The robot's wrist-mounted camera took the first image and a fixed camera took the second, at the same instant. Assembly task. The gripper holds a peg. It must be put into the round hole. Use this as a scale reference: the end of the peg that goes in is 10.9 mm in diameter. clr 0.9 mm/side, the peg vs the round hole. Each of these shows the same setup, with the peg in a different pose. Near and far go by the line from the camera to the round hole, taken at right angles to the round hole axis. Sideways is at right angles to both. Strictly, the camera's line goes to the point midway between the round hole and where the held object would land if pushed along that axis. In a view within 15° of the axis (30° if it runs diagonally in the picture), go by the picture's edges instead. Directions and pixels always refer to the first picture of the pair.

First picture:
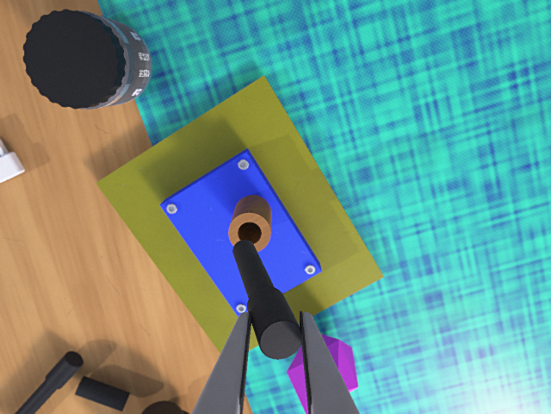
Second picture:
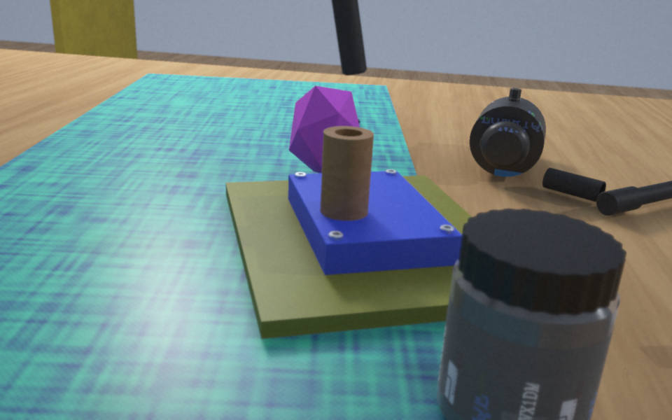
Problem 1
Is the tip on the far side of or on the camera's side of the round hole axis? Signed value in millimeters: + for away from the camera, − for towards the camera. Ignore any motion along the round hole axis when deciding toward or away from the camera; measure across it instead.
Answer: -1
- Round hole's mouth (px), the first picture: (249, 233)
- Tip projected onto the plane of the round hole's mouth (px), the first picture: (246, 231)
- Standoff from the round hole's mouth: 27 mm

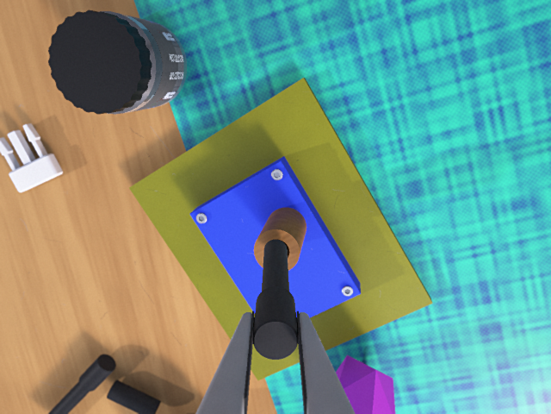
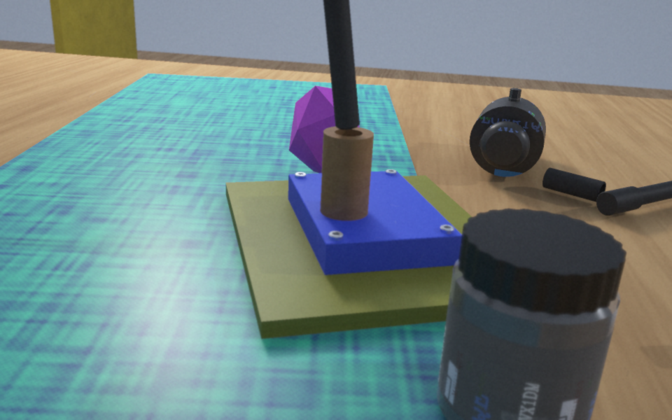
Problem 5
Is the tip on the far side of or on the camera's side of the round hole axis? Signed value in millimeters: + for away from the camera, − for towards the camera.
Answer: -2
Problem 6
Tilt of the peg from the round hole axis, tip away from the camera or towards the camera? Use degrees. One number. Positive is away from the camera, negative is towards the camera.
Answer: 4
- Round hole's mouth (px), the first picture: (276, 251)
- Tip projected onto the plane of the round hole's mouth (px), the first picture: (276, 247)
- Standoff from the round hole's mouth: 3 mm

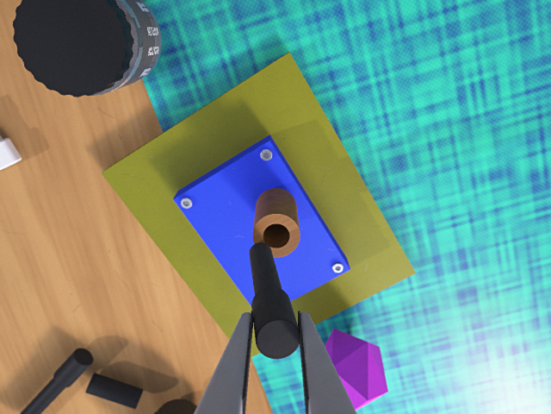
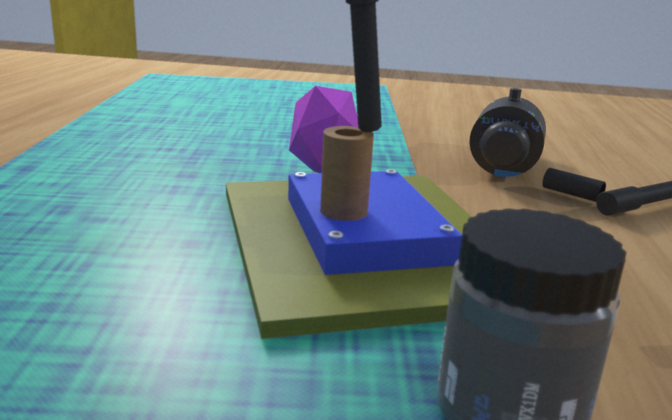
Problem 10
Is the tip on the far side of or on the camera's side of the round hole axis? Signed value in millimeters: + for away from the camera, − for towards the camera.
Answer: 8
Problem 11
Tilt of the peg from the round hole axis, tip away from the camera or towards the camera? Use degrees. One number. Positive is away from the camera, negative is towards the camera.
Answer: 6
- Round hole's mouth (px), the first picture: (276, 236)
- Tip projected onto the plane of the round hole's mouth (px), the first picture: (260, 251)
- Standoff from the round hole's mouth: 1 mm

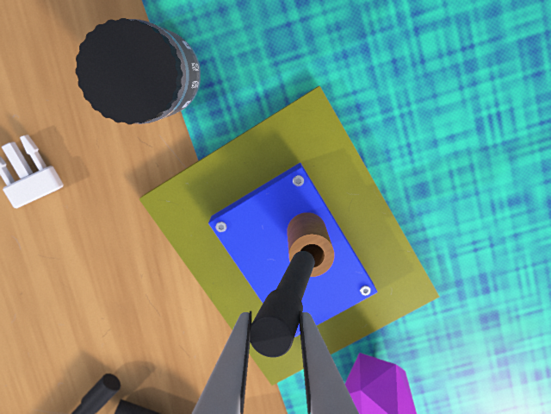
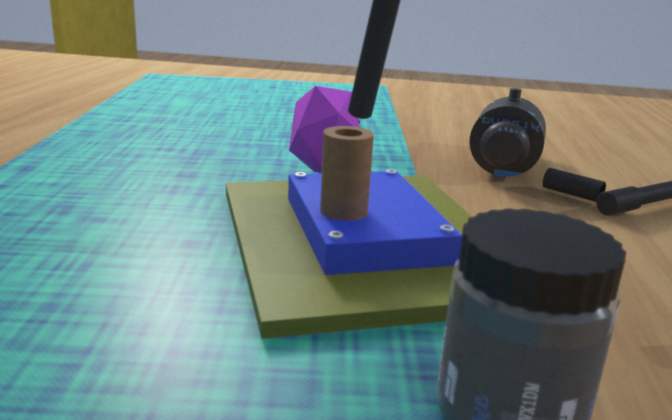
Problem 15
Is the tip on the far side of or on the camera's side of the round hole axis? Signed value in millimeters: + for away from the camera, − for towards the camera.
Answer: -2
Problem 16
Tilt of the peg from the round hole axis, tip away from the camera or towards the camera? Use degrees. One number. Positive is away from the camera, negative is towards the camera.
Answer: 7
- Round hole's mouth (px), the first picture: (311, 255)
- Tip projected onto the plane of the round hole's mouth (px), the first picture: (302, 254)
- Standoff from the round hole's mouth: 9 mm

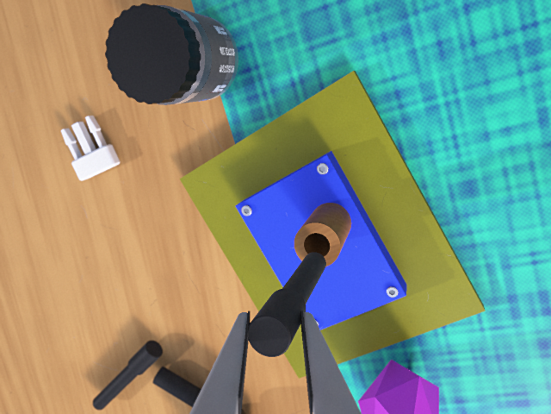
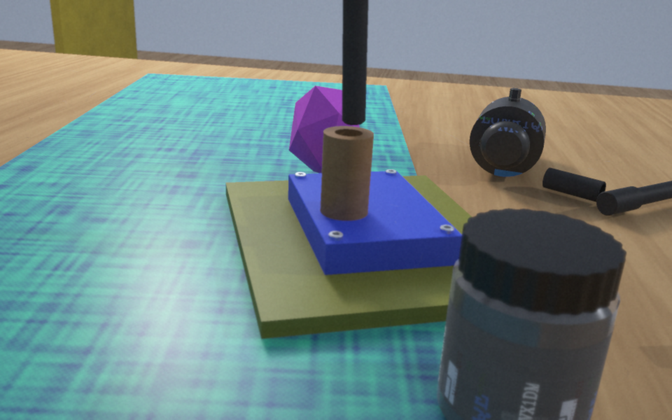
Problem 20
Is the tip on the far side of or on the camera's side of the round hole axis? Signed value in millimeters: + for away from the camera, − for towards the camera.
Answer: 7
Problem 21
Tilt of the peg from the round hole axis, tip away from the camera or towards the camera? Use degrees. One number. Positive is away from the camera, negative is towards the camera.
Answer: 5
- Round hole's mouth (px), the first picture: (316, 245)
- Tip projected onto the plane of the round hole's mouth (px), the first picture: (316, 260)
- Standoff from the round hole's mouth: 3 mm
